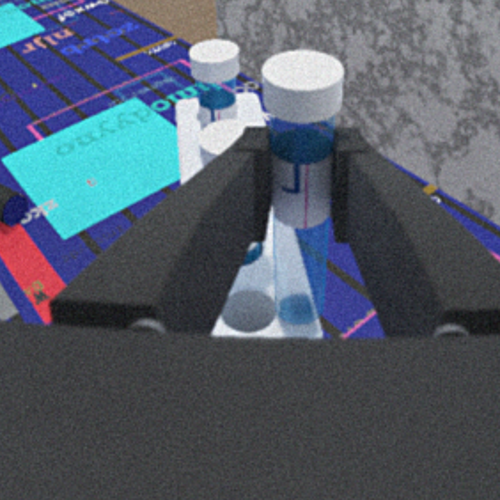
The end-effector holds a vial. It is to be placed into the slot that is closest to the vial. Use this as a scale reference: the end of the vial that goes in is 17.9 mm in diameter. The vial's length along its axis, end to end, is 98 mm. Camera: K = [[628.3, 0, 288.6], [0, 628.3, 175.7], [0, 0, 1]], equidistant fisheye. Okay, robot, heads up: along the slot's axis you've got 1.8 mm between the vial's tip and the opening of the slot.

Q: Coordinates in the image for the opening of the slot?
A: (248, 308)
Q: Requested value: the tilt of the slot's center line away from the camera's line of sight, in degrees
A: 39 deg
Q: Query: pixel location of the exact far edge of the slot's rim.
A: (248, 287)
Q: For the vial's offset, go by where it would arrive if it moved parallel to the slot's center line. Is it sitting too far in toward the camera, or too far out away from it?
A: Too far in toward the camera
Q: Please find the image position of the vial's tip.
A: (299, 307)
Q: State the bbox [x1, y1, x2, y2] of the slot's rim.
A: [220, 287, 276, 331]
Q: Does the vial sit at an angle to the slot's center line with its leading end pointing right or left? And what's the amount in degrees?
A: 0 deg
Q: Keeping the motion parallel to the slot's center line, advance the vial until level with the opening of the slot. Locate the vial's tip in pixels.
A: (299, 310)
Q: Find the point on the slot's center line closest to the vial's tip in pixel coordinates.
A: (248, 305)
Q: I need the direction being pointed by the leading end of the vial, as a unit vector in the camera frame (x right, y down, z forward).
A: [0.00, 0.78, 0.63]
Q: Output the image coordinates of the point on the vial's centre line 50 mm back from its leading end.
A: (300, 205)
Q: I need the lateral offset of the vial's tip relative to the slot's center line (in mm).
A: 18.7 mm
